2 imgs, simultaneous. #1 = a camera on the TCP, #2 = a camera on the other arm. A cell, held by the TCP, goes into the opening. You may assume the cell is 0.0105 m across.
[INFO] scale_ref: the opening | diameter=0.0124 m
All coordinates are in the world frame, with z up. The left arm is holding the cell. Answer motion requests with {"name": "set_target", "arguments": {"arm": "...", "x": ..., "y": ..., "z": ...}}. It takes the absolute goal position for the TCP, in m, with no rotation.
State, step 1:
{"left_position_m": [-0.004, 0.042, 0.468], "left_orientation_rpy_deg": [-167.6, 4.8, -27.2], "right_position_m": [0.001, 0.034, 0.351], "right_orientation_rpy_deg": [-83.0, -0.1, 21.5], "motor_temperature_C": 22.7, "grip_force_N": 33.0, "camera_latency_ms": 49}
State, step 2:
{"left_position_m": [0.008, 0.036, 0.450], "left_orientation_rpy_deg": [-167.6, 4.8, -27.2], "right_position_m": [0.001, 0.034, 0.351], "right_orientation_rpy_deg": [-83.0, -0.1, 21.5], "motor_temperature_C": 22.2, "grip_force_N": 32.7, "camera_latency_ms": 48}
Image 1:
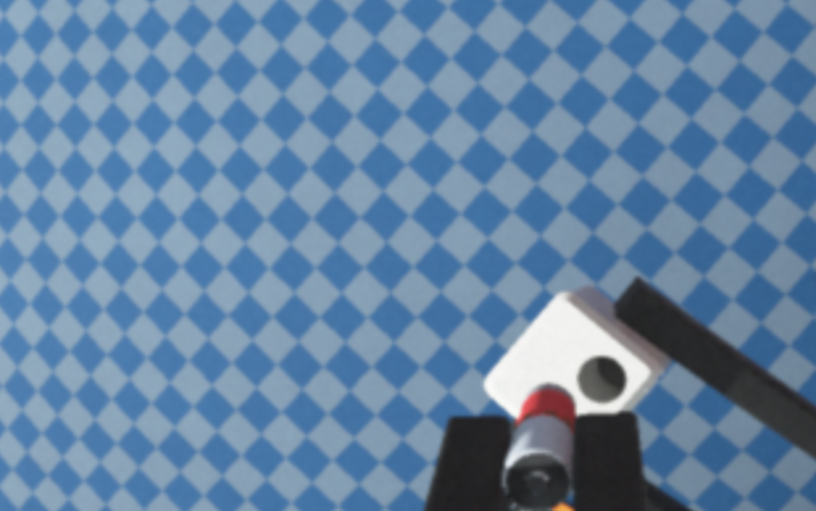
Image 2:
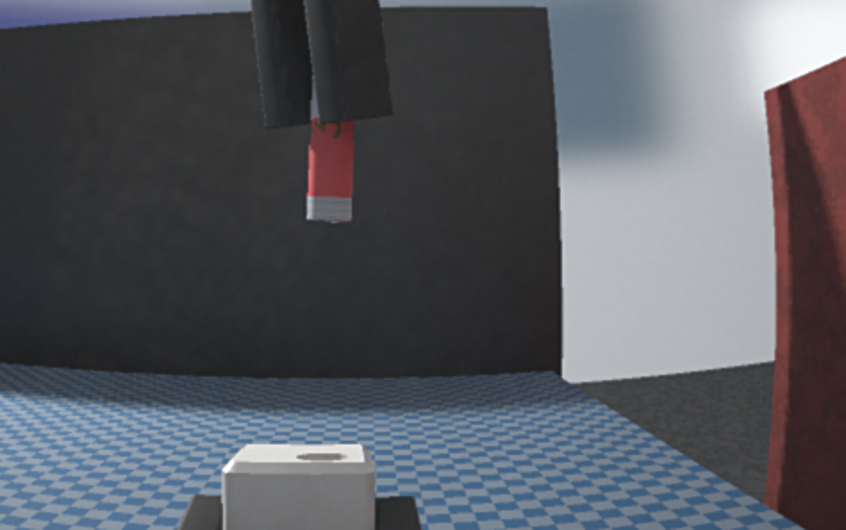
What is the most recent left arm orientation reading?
[-167.6, 4.8, -27.2]
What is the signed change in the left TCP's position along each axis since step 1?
[0.012, -0.006, -0.018]
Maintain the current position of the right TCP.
{"name": "set_target", "arguments": {"arm": "right", "x": 0.001, "y": 0.034, "z": 0.351}}
